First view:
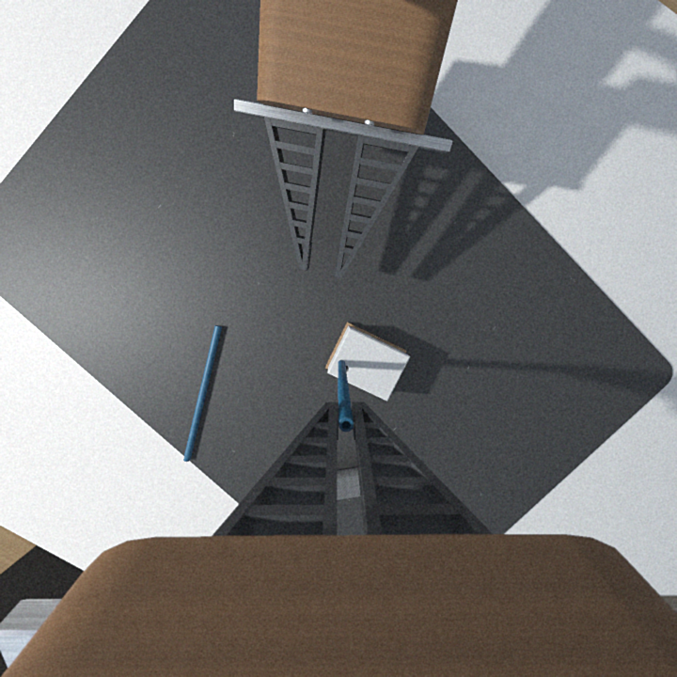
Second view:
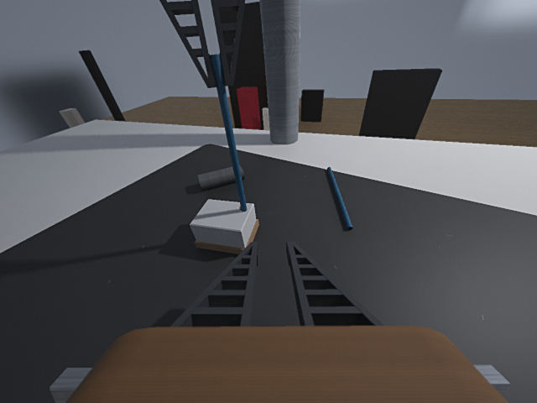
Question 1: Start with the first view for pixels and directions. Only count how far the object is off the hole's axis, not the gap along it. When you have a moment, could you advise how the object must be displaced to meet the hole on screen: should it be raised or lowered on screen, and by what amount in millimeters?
Lowered, 5.0 mm
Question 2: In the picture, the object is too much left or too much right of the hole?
Too much left
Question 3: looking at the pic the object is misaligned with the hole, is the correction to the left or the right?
to the right
